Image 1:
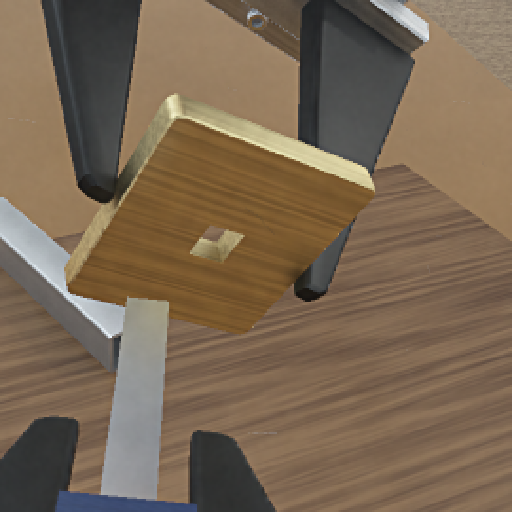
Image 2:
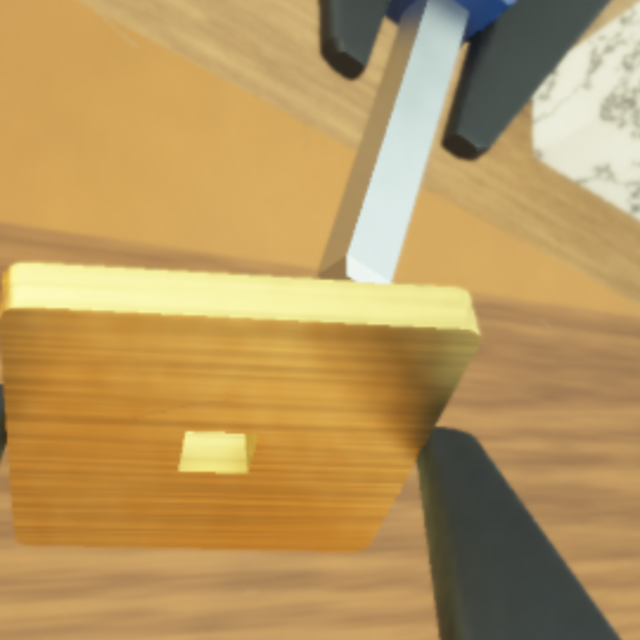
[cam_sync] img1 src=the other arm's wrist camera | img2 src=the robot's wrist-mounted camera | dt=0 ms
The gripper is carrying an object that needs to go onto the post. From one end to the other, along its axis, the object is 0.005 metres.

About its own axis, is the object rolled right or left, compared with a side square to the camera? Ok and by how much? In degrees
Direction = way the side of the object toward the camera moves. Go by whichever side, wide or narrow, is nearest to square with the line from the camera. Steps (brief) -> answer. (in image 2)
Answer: Across its leading end, its midline runs from [11, 403] to [408, 419]
Square to the camera, that would run from [15, 422] to [415, 400]
So it's rolled about 9° right
=> Right, 9°
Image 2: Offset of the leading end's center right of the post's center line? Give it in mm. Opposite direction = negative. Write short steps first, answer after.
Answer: Leading end at [215, 411], post at [350, 288]
Gap along the axis ≈ 22.5 mm
Pushed straight on, it lands at [278, 235]
Its miss has a component of 84.8 px left
Scale that way ≈ 8.98 px/mm
Offset = 84.8 / 8.98 = 9.4 mm
=> -9.4
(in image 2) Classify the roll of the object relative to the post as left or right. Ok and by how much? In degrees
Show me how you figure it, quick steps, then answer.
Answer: Across its leading end, its midline runs from [11, 403] to [408, 419]
Matched to the post, that would run from [25, 354] to [374, 459]
So it's rolled about 23° left
=> Left, 23°
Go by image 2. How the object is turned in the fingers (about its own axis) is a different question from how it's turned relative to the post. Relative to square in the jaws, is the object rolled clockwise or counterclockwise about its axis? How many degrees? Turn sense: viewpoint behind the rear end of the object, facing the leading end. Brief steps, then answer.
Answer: Across its leading end, its midline runs from [11, 403] to [408, 419]
Square in the fingers, that would run from [12, 412] to [412, 410]
So it's rolled about 4° clockwise
=> Clockwise, 4°
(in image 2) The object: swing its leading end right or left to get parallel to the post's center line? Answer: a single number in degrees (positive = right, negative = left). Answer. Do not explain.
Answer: 19
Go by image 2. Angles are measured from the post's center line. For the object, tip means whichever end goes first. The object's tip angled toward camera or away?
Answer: away
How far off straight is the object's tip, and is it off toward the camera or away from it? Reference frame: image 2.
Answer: 12°, away from the camera
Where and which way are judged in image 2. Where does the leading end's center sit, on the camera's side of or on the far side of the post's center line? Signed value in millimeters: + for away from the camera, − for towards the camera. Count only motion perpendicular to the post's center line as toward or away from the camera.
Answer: -5.4
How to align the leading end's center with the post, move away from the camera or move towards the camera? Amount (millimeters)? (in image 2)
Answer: Away, 5.4 mm
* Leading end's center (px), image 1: [216, 244]
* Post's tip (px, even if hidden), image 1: [146, 312]
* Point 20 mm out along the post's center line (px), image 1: [152, 251]
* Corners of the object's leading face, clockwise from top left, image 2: [2, 258], [476, 286], [360, 515], [17, 506]
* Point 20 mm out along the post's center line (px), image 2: [302, 441]
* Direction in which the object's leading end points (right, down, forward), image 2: [-0.04, -0.82, 0.56]
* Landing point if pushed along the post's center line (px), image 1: [218, 312]
